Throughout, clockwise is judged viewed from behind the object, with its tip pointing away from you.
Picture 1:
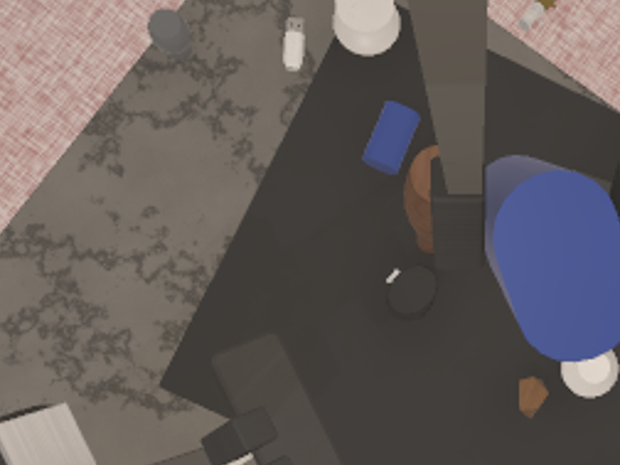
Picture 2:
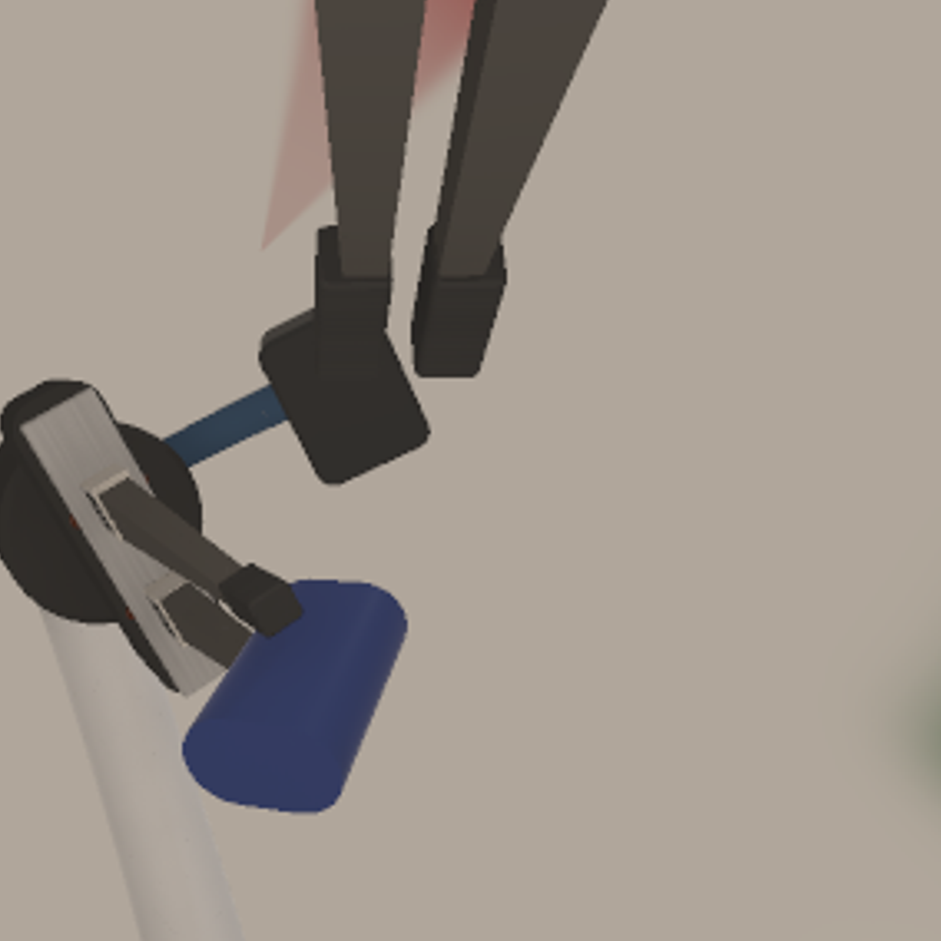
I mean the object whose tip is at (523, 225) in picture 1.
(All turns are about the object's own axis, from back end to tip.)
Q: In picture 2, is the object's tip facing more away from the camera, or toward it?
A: toward
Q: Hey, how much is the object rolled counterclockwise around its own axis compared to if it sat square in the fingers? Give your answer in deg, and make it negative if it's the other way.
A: 19
